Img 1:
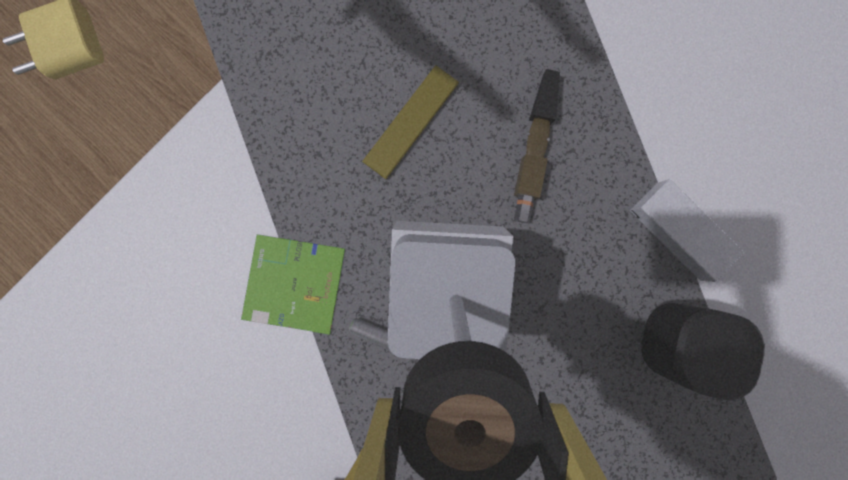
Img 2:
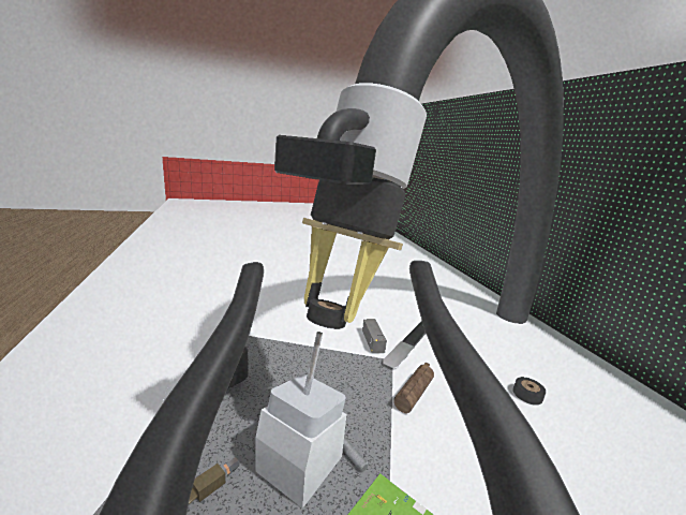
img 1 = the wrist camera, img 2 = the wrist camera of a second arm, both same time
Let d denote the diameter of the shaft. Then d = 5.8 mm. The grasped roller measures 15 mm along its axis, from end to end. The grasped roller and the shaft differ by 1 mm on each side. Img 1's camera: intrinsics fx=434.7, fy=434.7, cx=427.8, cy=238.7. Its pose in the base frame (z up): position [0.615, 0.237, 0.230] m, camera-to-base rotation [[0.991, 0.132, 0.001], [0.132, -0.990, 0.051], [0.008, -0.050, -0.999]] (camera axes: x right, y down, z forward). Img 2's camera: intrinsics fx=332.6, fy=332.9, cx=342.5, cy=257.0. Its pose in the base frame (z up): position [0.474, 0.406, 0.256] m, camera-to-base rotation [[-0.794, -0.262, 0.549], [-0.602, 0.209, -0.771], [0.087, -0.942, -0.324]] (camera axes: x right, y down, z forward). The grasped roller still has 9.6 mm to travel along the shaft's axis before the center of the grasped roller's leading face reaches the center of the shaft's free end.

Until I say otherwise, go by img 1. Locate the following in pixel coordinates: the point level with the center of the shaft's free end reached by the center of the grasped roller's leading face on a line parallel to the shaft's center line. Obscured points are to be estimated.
(464, 379)
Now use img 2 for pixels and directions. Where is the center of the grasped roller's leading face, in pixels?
(325, 321)
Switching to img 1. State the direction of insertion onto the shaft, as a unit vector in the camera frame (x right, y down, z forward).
[0.01, -0.20, 0.98]
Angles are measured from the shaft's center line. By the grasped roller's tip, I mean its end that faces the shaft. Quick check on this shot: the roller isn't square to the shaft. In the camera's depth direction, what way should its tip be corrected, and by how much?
Away from the camera, 2.4°
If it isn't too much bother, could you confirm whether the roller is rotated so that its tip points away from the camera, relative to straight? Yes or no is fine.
No
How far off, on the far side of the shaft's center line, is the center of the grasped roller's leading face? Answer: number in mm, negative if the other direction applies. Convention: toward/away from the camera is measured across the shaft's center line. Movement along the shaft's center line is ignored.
4.6
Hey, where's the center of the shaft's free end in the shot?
(467, 365)
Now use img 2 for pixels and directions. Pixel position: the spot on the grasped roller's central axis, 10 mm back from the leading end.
(328, 310)
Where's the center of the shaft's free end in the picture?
(319, 332)
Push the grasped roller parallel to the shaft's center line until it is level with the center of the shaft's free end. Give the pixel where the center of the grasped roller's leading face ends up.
(323, 332)
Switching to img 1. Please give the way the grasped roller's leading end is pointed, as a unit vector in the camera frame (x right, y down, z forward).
[0.03, -0.24, 0.97]
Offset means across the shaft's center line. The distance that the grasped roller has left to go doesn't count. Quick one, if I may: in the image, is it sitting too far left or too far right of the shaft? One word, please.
left
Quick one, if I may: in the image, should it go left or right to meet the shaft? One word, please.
right
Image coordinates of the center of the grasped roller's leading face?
(466, 397)
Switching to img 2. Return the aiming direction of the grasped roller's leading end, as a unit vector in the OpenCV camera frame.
[-0.26, 0.96, 0.08]
